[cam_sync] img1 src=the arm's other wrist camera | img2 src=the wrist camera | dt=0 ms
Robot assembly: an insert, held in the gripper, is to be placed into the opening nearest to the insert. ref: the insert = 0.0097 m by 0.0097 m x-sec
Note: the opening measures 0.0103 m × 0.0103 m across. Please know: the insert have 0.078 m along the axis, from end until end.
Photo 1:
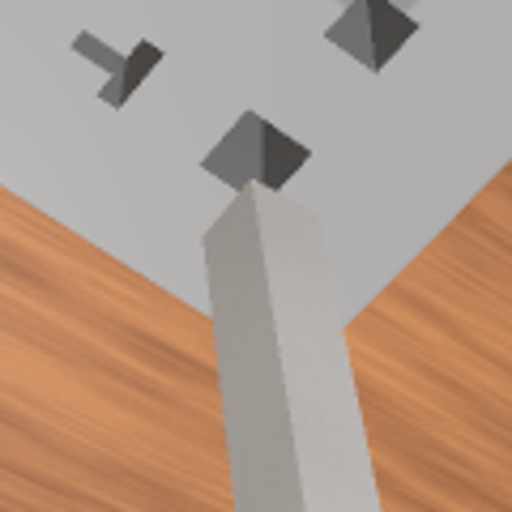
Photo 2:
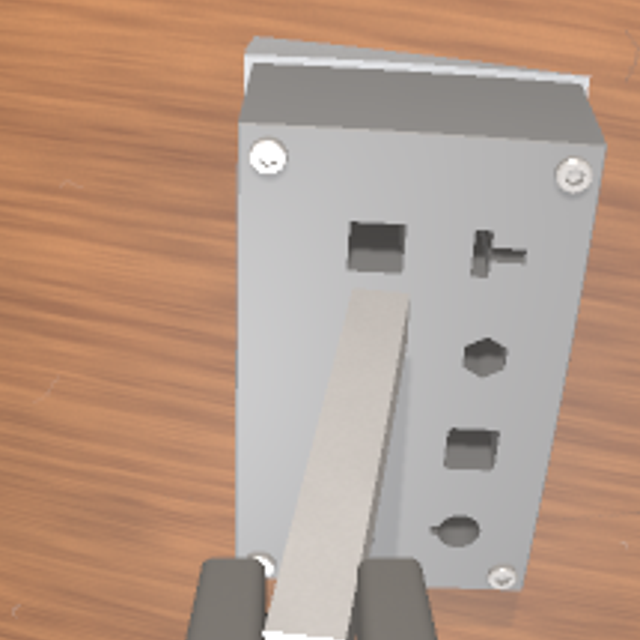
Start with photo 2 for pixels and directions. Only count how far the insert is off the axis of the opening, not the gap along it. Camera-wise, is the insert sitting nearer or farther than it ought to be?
farther

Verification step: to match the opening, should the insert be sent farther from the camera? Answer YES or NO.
NO

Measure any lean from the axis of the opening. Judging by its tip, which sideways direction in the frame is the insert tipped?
Right
